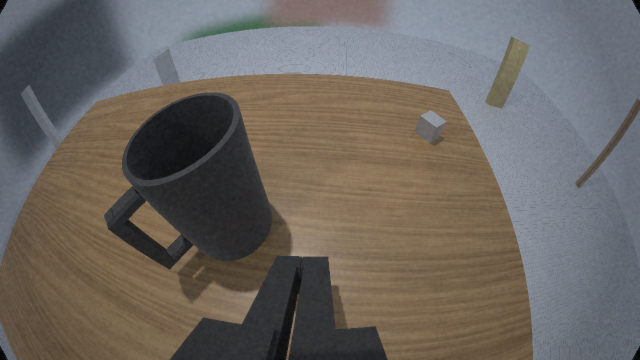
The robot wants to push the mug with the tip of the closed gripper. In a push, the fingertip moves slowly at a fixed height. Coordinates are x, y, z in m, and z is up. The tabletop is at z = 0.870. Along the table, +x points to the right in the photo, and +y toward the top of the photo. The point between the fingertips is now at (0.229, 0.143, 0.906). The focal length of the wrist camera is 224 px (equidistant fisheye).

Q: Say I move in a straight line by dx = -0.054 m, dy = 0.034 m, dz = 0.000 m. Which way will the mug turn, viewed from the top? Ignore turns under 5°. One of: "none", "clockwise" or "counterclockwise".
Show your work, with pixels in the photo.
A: The push goes from (302, 269) to (226, 215).
In the photo, it goes mostly left.
The center of mass is at (204, 196). Projected to the push's height, it's at (208, 202).
The push's line passes through the center of mass.
Pushing left, through the center of mass, slides it with almost no turn.
Answer: none

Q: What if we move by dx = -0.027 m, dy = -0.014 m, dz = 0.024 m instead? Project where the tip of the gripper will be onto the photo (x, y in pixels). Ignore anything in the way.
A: (241, 280)

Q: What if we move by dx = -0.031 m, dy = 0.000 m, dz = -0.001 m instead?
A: (251, 266)
